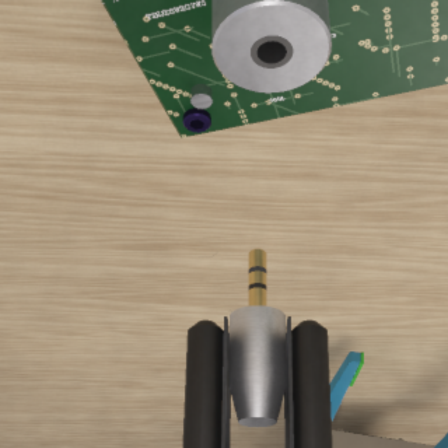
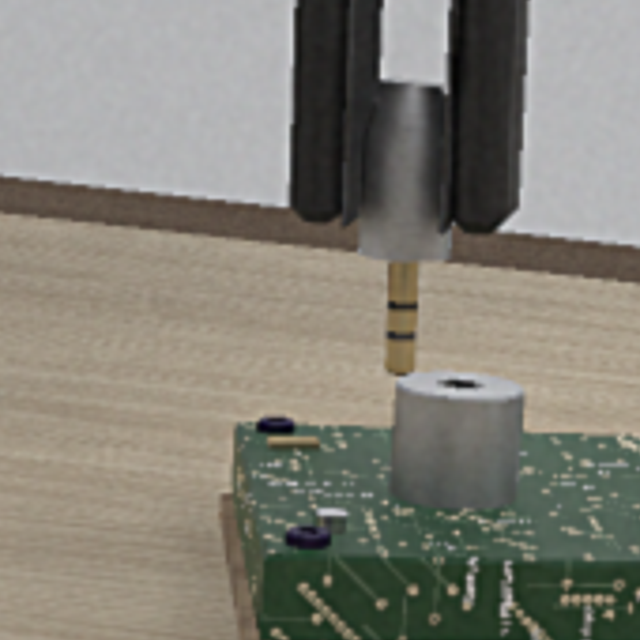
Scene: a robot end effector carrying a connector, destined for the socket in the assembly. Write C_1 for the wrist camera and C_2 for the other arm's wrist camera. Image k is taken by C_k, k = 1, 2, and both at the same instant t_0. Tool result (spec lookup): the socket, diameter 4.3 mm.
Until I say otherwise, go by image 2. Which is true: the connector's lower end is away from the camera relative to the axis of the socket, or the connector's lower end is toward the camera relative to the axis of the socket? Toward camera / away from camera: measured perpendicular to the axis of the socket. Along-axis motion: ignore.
Toward
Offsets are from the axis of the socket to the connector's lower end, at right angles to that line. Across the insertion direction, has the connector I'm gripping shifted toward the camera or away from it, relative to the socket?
It has shifted toward the camera.
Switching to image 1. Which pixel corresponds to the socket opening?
(271, 52)
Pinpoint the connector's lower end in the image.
(257, 251)
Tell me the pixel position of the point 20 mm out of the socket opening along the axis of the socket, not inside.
(276, 168)
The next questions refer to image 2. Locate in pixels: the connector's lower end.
(399, 373)
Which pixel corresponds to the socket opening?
(460, 384)
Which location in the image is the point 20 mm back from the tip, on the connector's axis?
(406, 203)
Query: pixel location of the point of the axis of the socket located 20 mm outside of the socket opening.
(471, 236)
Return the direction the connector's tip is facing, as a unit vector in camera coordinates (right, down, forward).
[-0.08, 0.98, 0.19]
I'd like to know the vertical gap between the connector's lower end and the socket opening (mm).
9.3
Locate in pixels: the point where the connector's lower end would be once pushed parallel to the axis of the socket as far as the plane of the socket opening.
(394, 450)
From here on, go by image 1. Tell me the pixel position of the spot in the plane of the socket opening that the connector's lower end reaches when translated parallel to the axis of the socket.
(256, 210)
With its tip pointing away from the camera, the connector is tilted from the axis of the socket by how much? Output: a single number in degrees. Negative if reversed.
+0.1
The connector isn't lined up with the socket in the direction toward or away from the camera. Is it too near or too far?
Too far
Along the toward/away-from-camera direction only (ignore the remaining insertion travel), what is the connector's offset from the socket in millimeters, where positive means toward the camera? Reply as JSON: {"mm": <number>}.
{"mm": -41.0}
